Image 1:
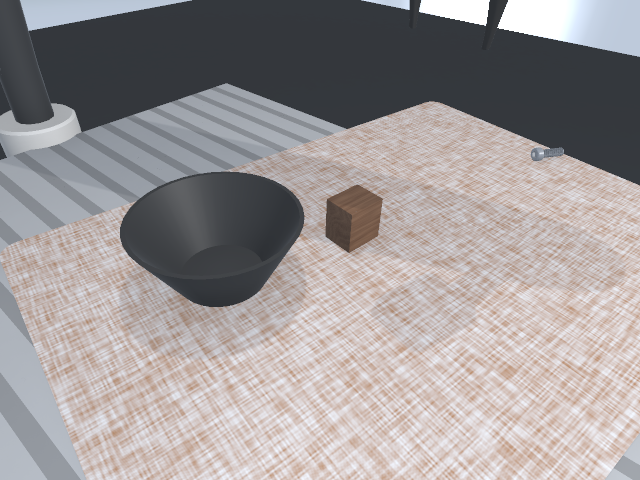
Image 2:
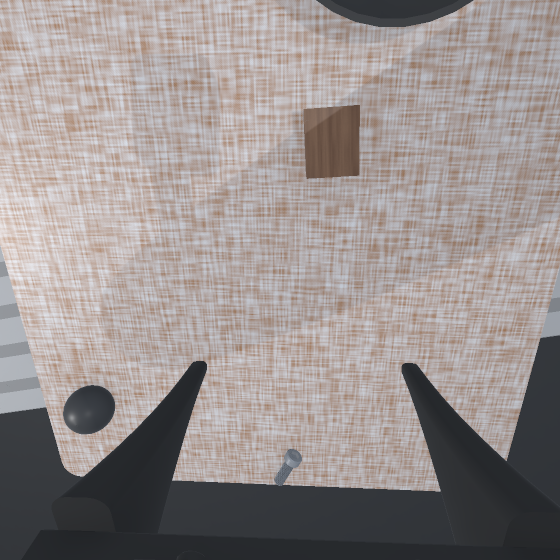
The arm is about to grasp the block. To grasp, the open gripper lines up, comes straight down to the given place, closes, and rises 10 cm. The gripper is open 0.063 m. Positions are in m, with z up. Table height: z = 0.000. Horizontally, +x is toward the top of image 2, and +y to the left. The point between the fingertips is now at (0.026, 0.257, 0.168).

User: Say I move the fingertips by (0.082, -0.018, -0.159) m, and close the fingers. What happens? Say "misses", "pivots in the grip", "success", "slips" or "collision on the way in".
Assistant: success

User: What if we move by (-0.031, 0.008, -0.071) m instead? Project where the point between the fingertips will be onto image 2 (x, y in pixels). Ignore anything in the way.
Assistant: (286, 339)

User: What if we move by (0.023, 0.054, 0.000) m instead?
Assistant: (129, 299)

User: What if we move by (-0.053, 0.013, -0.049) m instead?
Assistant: (274, 400)

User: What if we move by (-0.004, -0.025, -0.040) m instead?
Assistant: (360, 322)
